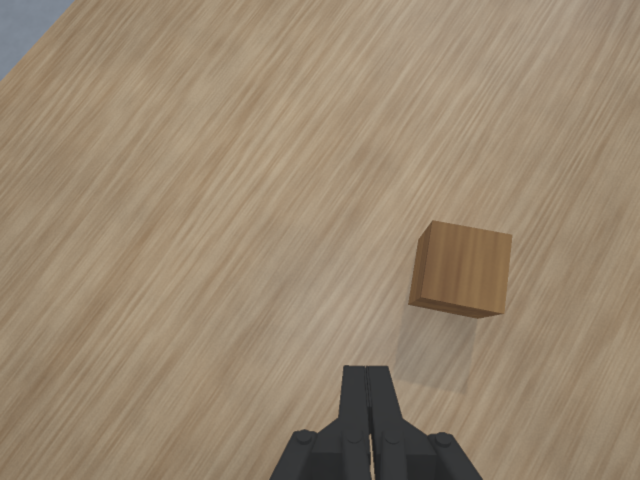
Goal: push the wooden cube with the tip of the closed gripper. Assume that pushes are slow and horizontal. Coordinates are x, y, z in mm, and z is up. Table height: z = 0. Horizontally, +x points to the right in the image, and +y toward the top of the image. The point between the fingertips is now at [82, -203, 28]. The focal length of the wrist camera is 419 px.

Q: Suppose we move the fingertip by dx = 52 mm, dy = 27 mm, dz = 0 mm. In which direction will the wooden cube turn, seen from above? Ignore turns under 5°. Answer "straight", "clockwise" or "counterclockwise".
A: counterclockwise

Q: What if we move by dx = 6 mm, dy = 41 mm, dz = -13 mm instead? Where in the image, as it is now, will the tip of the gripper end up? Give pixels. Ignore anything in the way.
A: [375, 279]

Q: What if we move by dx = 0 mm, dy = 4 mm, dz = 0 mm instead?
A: [365, 368]

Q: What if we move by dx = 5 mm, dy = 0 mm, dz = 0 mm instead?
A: [378, 379]
